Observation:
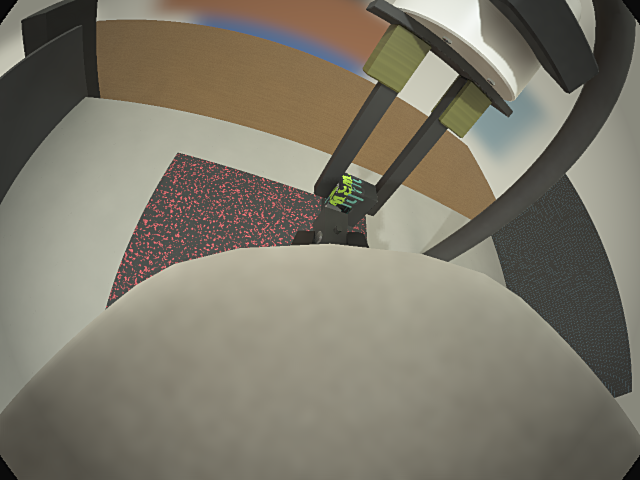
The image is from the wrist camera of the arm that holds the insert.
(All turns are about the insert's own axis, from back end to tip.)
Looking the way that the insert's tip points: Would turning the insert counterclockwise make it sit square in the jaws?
Yes
